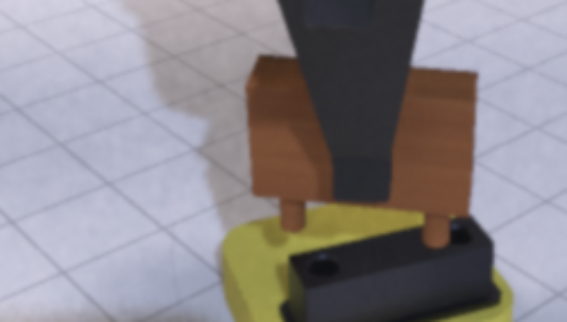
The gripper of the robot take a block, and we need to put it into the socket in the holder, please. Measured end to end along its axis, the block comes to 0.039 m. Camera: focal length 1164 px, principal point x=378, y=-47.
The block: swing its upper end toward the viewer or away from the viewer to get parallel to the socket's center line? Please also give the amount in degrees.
8 degrees away

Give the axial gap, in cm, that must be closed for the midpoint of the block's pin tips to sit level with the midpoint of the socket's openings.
0.31 cm

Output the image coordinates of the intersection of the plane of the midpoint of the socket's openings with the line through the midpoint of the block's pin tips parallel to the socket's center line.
x=364, y=246

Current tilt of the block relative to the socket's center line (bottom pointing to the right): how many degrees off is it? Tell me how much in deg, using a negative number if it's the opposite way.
0

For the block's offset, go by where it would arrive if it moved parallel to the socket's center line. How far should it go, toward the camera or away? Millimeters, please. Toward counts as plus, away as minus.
+1.2 mm

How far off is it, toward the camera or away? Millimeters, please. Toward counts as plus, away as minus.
-1.2 mm

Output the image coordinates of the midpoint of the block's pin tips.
x=364, y=233

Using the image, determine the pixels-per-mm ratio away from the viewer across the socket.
2.9

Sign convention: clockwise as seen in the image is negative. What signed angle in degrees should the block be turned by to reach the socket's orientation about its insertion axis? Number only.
30

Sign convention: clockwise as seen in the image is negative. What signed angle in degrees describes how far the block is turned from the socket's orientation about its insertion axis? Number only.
-30

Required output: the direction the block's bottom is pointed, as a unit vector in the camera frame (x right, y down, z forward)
[0.00, 0.88, 0.48]

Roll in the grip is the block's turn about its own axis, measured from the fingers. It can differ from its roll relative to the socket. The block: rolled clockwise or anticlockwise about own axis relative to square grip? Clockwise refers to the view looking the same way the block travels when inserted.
clockwise

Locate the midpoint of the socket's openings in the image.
x=392, y=249
